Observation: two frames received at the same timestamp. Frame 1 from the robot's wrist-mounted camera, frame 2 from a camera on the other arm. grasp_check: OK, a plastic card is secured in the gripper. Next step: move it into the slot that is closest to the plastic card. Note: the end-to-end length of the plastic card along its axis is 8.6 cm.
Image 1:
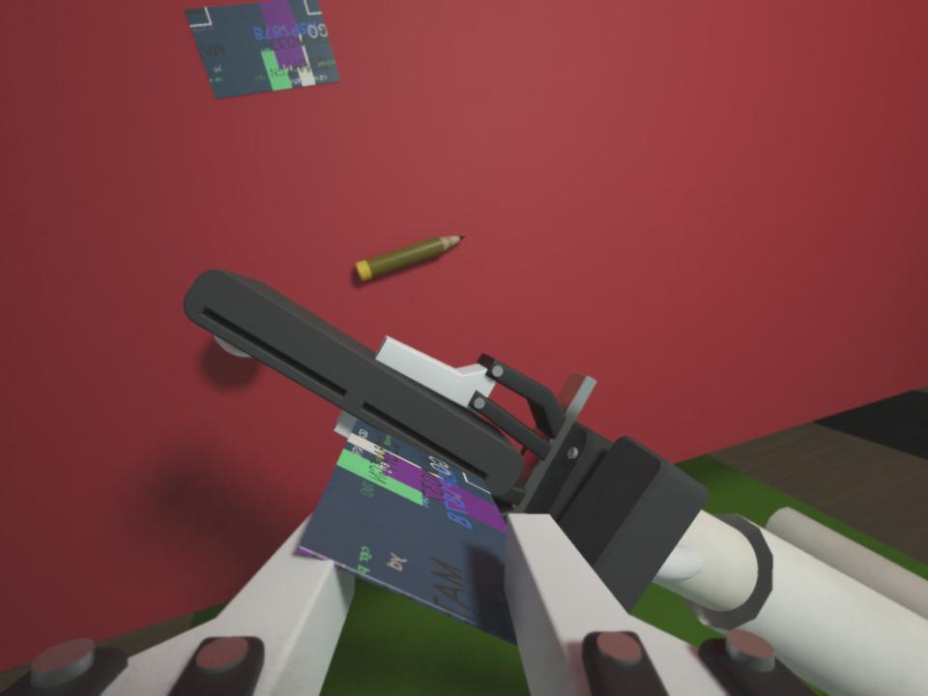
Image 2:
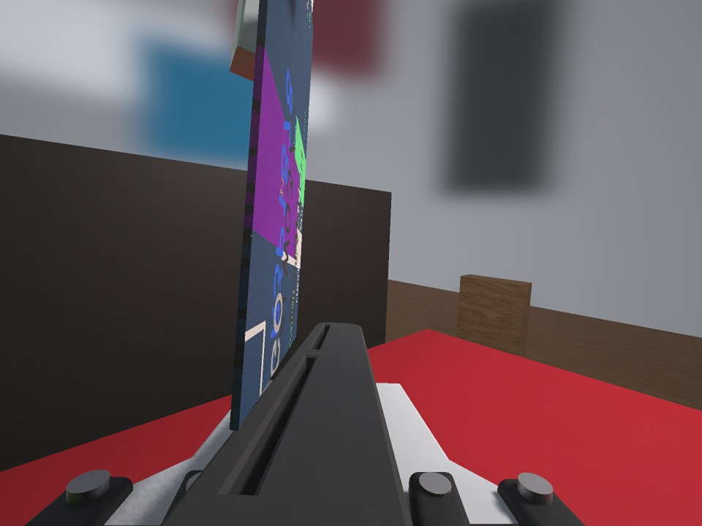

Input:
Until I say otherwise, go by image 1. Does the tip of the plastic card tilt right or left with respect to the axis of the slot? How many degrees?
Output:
right, 1°
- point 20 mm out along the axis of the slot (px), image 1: (430, 460)
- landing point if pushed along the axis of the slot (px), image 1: (422, 449)
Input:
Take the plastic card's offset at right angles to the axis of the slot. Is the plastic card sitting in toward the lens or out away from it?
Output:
out
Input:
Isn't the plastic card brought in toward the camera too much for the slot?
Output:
No
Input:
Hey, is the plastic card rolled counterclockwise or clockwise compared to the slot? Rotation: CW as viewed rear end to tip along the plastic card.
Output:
counterclockwise
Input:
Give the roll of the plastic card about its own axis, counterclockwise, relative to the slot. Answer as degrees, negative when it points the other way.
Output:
4
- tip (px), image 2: (278, 362)
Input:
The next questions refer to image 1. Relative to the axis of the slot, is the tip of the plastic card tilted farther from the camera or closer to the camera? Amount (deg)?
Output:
0°
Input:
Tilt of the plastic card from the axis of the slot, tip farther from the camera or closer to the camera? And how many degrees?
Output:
0°
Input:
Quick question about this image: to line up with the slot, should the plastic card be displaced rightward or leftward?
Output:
It should be displaced rightward.
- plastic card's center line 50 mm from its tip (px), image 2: (294, 97)
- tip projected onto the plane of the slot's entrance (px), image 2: (276, 389)
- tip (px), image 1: (422, 453)
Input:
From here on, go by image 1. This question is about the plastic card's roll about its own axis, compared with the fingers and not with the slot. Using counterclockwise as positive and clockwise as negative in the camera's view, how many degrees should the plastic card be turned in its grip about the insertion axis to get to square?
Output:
+27°
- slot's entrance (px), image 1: (426, 442)
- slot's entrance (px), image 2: (292, 390)
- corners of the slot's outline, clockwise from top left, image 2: (306, 354), (315, 355), (253, 491), (226, 489)
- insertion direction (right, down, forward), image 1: [-0.17, -0.06, 0.98]
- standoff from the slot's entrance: 4.7 mm
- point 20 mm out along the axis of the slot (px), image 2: (300, 278)
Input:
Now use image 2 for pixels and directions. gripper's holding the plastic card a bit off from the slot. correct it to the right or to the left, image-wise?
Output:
to the right
